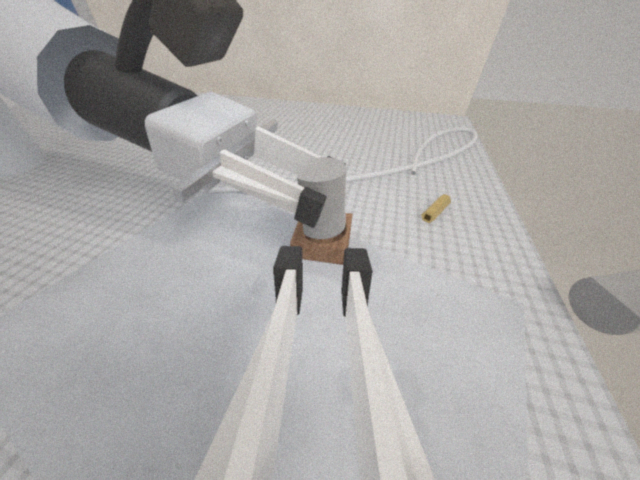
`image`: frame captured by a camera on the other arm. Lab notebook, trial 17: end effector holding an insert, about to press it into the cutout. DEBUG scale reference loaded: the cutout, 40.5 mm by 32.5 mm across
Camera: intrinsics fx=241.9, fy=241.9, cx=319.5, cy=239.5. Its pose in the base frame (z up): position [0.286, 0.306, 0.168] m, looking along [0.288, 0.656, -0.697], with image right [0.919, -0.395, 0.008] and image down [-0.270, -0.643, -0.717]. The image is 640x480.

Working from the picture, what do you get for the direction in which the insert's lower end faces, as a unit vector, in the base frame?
[0.04, -0.06, -1.00]
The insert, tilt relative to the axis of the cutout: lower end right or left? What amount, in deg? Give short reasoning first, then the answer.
Lower end at [322, 223]
30 mm back along its center line: [320, 191]
If it were straight, that would be at [322, 192]
The difference has a component of 2.6 px left
At about 1.38 px/mm, that's 2.6 / 1.38 = 1.9 mm
Its rear end leans asin(1.9 / 30) = 4° that way, so its lower end points right
=> Right, 4°
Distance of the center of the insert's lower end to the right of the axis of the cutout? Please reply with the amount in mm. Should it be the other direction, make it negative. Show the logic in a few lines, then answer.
Lower end at [322, 223], cutout at [323, 226]
Gap along the axis ≈ 12.1 mm
Pushed straight in, it lands at [322, 234]
Its miss has a component of 1.3 px left
Scale that way ≈ 1.16 px/mm
Offset = 1.3 / 1.16 = 1.1 mm
=> -1.1
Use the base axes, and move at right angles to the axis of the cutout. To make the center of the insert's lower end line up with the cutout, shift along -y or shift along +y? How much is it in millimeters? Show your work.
Move right ≈ 1.1 mm, along [0.91, -0.42, 0.00]
Move to the far side ≈ 10.1 mm, along [0.42, 0.91, 0.00]
y: 1.1 × -0.42 + 10.1 × 0.91 = 8.7 mm
=> +y, 8.7 mm
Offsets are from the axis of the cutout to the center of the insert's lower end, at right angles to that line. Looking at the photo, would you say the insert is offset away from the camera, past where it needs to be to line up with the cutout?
No
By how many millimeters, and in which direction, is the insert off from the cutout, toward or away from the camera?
10.1 mm toward the camera
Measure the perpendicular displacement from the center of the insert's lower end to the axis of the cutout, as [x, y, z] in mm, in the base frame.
[5.2, 8.7, 0.0]
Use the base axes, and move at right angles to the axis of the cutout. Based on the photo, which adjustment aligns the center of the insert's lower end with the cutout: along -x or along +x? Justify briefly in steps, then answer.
Move right ≈ 1.1 mm, along [0.91, -0.42, 0.00]
Move to the far side ≈ 10.1 mm, along [0.42, 0.91, 0.00]
x: 1.1 × 0.91 + 10.1 × 0.42 = 5.2 mm
=> +x
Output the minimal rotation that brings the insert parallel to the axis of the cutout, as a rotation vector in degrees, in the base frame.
[4, 2, 0]
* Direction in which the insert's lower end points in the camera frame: [0.05, 0.74, 0.67]
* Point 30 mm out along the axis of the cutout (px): [324, 198]
